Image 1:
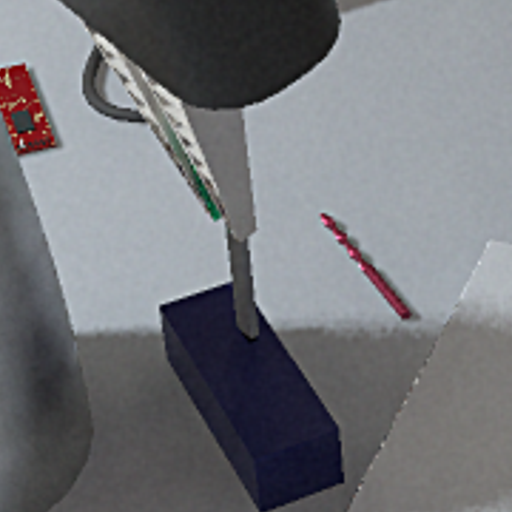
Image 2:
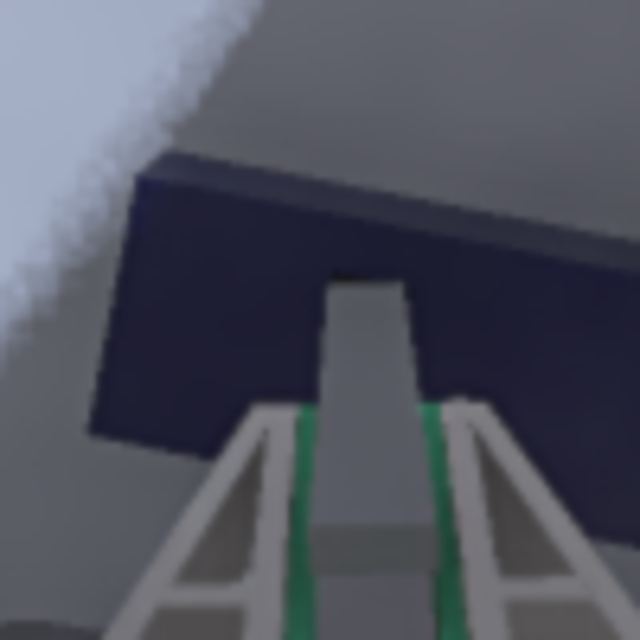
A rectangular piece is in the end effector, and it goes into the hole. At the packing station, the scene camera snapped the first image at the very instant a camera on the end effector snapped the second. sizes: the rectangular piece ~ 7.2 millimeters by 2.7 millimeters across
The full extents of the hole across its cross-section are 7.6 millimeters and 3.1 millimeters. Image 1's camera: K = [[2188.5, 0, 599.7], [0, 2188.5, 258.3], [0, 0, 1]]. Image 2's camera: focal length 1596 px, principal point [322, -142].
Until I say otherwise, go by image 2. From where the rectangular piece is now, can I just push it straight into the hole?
No. Roll the rectangular piece 12° clockwise, as seen from its rear end. Then slide it straight in.
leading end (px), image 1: [248, 330]
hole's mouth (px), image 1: [248, 334]
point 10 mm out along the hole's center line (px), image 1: [245, 309]
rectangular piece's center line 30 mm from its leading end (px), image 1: [239, 254]
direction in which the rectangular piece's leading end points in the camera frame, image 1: [-0.02, 0.75, 0.66]
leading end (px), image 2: [365, 298]
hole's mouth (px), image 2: [367, 295]
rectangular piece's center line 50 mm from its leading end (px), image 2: [370, 459]
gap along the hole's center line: 1.4 mm
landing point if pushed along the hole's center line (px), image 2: [366, 295]
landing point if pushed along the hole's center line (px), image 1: [248, 334]
